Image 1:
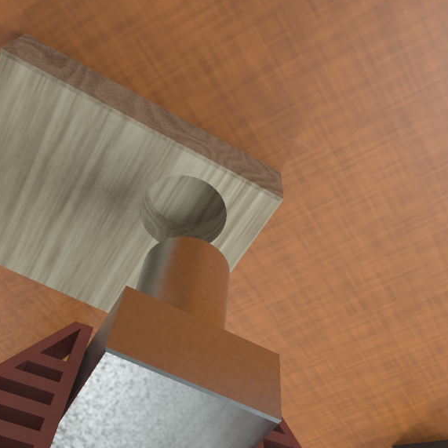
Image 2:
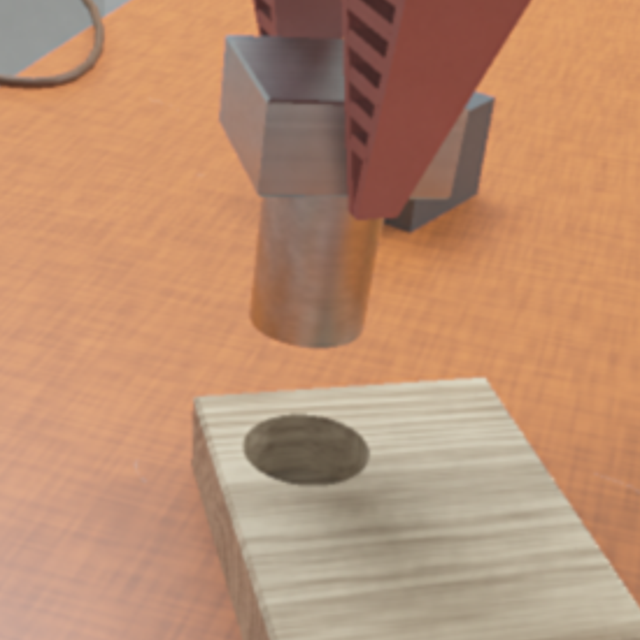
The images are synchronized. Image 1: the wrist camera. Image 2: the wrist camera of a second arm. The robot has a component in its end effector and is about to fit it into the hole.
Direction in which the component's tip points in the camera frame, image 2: [-0.10, 0.75, 0.65]
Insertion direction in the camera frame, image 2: [-0.05, 0.74, 0.67]
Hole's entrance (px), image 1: [183, 213]
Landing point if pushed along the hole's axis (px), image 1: [196, 215]
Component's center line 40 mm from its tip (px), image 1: [160, 403]
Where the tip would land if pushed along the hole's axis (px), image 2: [295, 439]
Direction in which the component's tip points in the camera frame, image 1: [0.03, -0.47, 0.88]
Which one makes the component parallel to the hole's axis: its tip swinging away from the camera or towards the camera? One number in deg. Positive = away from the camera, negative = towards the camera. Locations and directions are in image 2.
1
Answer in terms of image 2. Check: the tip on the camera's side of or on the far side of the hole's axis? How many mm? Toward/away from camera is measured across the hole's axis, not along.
Far side, 3.3 mm
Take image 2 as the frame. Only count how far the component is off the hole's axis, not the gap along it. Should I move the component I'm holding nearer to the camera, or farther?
I should move it nearer.
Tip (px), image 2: [306, 320]
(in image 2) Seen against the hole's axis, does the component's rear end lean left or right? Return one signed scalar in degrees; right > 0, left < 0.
2
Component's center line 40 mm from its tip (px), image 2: [335, 115]
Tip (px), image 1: [186, 271]
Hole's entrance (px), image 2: [306, 448]
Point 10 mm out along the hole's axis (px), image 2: [310, 408]
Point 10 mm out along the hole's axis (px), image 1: [179, 231]
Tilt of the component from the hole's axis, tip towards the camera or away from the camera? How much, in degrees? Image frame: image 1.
Towards, 3°
